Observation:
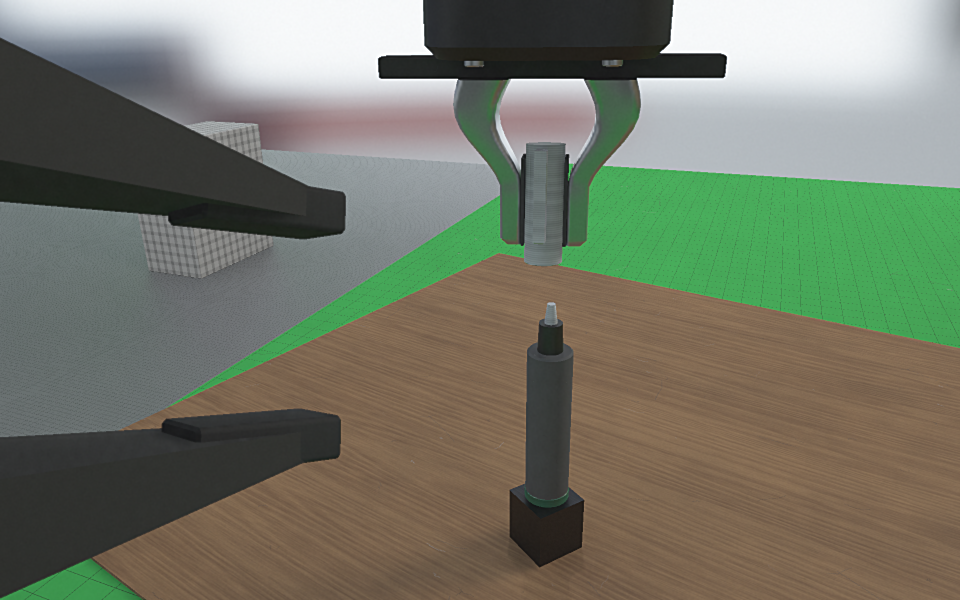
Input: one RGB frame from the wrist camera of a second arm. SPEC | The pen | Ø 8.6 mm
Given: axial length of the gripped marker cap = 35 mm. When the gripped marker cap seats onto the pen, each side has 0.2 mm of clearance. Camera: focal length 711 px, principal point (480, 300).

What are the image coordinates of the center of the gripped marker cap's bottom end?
(542, 262)
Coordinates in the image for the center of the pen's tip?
(551, 303)
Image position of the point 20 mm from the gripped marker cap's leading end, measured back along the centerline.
(544, 196)
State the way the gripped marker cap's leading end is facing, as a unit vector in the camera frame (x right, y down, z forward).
[0.00, 0.96, 0.29]
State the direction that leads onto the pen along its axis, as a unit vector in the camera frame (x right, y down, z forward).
[0.01, 0.93, 0.37]
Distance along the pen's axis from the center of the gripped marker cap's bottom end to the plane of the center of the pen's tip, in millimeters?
15.8 mm
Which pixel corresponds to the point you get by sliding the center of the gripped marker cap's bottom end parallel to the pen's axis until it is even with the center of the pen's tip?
(541, 310)
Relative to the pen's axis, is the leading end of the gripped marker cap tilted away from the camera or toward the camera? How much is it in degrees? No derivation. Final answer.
5.4° toward
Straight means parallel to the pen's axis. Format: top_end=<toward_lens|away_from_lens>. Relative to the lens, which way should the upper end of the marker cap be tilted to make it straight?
top_end=toward_lens
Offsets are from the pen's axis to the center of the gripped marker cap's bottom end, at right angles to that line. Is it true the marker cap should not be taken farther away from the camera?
No
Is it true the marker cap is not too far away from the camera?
Yes
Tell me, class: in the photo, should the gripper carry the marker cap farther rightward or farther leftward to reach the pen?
It should carry it farther rightward.
